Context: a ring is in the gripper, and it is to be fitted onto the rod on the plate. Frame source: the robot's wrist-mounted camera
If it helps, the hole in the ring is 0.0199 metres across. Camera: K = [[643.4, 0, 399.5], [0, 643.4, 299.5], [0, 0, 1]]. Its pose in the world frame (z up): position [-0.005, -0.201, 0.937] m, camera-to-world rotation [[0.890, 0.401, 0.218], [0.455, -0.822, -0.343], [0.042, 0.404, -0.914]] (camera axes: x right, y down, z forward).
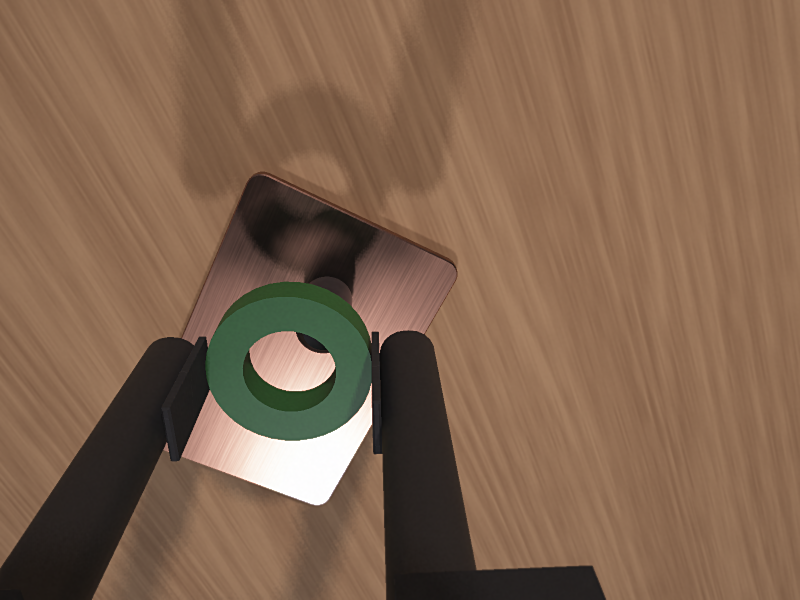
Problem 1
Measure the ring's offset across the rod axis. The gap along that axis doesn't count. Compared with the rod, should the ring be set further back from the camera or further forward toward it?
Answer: Further forward

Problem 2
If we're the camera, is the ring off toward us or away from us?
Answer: away from us

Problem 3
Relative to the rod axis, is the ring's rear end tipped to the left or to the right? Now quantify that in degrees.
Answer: 0°

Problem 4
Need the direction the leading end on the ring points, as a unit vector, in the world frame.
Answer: [0.00, 0.00, -1.00]

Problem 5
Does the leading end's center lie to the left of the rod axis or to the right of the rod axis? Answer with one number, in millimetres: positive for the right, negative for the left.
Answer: -6

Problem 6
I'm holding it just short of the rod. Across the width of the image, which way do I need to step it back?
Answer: To the right.

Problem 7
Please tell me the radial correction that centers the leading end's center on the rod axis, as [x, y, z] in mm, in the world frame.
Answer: [4.6, 4.2, 0.0]

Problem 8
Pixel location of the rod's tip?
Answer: (322, 333)

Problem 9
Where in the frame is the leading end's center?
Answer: (293, 353)

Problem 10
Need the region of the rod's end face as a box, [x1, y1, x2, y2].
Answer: [303, 315, 341, 350]

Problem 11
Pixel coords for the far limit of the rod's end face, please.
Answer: (319, 349)

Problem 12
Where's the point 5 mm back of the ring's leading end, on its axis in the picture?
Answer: (291, 364)

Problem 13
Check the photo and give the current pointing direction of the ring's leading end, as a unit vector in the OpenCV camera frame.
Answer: [-0.04, -0.40, 0.91]

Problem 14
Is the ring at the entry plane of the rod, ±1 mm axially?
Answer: no

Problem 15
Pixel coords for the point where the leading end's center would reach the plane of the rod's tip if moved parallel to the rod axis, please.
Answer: (297, 339)

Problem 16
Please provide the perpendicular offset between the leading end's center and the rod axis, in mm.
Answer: 6
